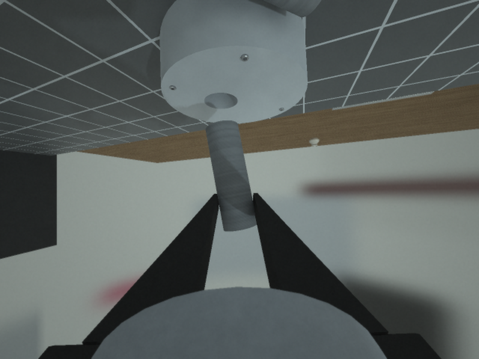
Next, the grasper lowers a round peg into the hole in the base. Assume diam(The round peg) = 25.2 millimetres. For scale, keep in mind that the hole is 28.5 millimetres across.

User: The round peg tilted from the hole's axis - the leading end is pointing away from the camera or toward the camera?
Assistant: away
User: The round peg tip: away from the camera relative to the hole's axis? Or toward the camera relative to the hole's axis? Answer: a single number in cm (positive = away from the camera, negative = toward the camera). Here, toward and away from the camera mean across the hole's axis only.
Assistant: -1.4
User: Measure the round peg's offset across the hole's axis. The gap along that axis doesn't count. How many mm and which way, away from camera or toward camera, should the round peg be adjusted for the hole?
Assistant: 14 mm away from the camera.
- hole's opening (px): (221, 101)
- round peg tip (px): (221, 127)
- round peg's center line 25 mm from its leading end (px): (227, 159)
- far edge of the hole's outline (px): (221, 108)
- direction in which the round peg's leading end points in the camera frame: [-0.19, -0.98, 0.08]
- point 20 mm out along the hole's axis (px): (221, 124)
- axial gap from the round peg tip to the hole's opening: 2.7 cm
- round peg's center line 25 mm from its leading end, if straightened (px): (223, 159)
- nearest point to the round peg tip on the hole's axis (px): (222, 133)
